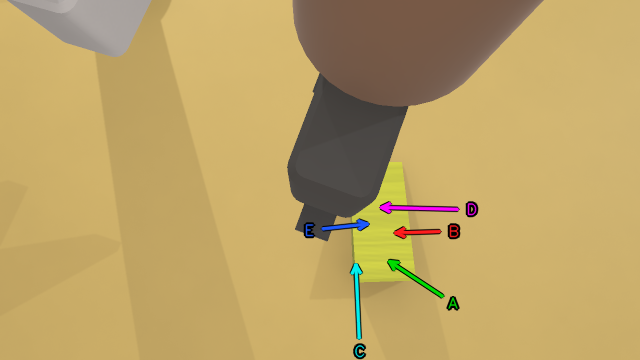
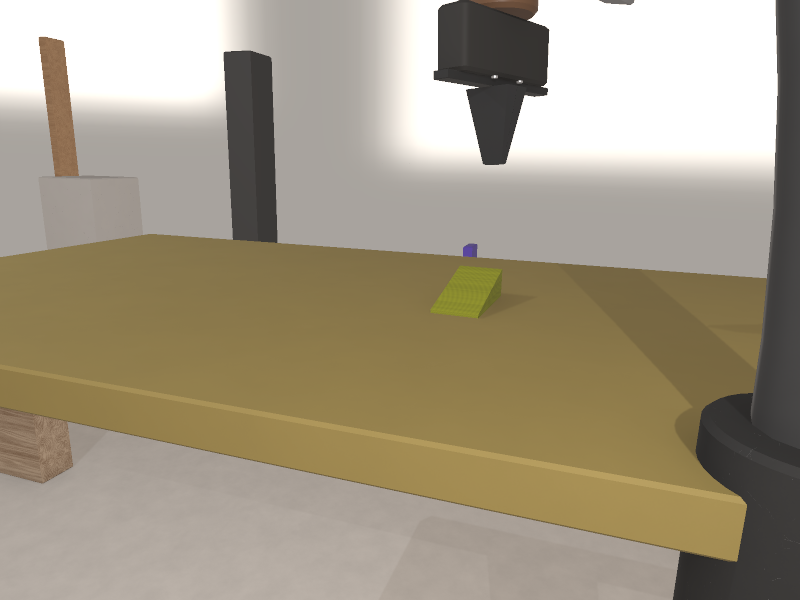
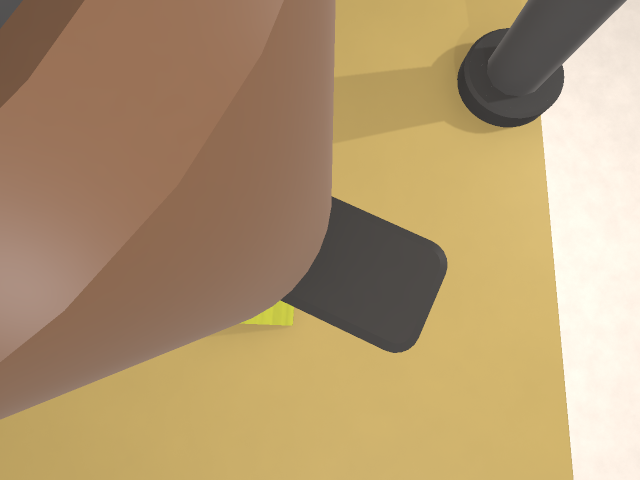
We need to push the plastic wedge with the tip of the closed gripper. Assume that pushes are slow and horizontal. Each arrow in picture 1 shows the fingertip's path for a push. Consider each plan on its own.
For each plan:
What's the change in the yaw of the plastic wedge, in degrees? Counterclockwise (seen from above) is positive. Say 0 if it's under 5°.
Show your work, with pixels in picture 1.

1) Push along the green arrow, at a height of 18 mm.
Center of mass: [380, 235]
Path: [442, 296] to [389, 261]
Looking along the push, its line passes 13 mm left of the center of mass.
Pushing on the left turns it clockwise.
Answer: -17

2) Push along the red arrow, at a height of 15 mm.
Center of mass: [380, 235]
Path: [439, 231] to [396, 232]
Looking along the push, its line passes 1 mm right of the center of mass.
That leaves almost no lever to turn it.
Answer: 0
